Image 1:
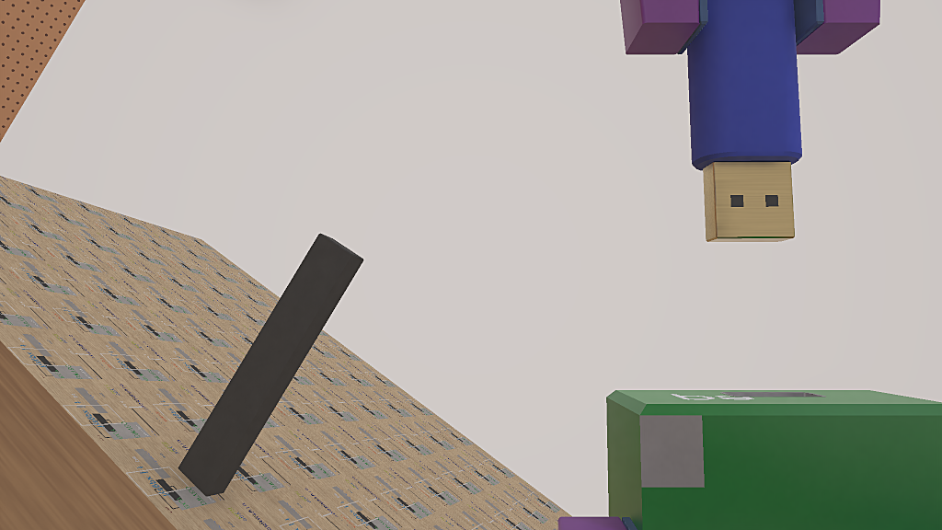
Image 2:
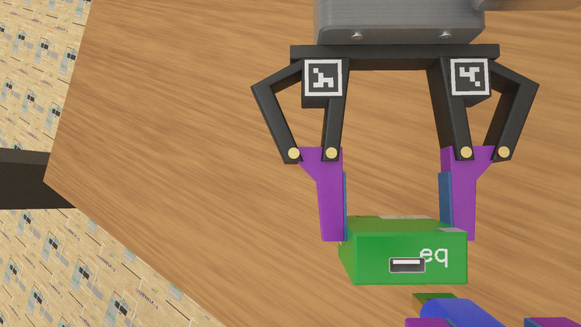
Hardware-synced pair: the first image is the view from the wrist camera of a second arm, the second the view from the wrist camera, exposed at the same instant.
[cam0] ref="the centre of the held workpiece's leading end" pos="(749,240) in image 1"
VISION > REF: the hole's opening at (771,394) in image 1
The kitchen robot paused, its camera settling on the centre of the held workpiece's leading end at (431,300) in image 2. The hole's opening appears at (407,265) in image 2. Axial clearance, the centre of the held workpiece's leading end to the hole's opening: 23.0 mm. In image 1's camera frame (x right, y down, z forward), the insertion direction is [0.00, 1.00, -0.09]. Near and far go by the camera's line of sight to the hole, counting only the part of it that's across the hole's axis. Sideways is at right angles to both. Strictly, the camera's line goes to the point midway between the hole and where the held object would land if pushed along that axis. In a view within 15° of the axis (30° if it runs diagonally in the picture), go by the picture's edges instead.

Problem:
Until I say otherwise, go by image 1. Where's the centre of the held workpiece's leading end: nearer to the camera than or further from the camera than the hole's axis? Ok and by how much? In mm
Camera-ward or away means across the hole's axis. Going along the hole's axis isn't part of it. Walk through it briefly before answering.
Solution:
Image 1: leading end at (749,240), hole at (771,394)
Image 2: leading end at (431,300), hole at (407,265)
Let g be the gap along the axis, d the offset away from image 1's camera, and s the offset to the right in image 1
s ≈ -2.1 mm
In image 1 it looks 23.3 mm out along the axis: 0.99 g + 0.1 d = 23.3
In image 2 it looks 3.0 mm across the axis (down is positive): 0.96 d + 0.28 s = 3.0
Solving: g = 23.2 mm, d = 3.7 mm
=> Further, 3.7 mm
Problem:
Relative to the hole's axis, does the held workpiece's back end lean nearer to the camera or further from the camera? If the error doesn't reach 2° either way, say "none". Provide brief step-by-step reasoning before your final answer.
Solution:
If it were straight, the held workpiece would be seen about 97° from end-on
It's seen about 97° from end-on
Its back end leans 97 - 97 = 0°
=> none
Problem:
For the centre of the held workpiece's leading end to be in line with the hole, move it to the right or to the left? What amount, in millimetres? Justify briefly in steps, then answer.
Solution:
Leading end at (749,240), hole at (771,394)
Gap along the axis ≈ 23.0 mm
Pushed straight in, it lands at (756,391)
Its miss has a component of 15.7 px to the left
Scale that way ≈ 7.51 px/mm
Offset = 15.7 / 7.51 = 2.1 mm
=> Right, 2.1 mm
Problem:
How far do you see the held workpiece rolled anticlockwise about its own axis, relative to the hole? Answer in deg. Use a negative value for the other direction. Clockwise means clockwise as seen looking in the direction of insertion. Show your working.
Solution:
Across its leading end, its midline runs from (710,240) to (788,240)
Matched to the hole, that would run from (710,240) to (788,240)
So it's rolled about 0°
=> 0
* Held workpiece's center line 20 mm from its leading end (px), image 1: (743,114)
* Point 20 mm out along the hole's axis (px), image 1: (765,256)
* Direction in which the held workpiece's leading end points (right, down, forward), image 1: [0.01, 1.00, -0.09]
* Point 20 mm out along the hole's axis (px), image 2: (427,282)
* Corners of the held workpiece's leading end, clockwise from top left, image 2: (411,292), (452,292), (452,307), (411,307)
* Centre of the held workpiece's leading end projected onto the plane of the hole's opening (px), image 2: (408,276)
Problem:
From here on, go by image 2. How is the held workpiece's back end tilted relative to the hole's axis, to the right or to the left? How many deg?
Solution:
0°
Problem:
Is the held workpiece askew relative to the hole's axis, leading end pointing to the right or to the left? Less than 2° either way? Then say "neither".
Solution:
neither
